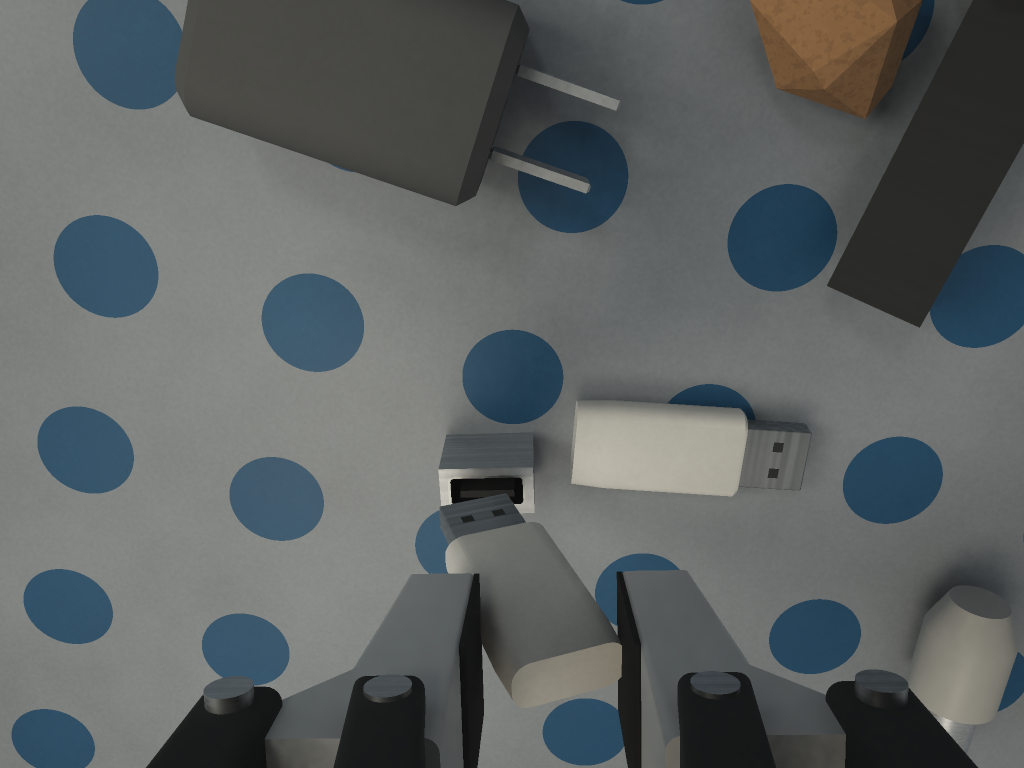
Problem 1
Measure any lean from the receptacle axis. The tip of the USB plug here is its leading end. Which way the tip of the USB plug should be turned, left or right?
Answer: It should be turned to the right.
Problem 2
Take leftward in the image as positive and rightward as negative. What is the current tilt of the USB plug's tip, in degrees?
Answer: 20°
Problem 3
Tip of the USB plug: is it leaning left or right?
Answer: Left.
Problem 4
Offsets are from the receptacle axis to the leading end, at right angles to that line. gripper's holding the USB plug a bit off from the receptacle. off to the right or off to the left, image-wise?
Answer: to the left
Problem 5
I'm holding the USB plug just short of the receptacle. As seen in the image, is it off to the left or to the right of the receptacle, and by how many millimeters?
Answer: To the left, 1.9 mm
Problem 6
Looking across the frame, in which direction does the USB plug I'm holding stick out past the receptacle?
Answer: To the left.
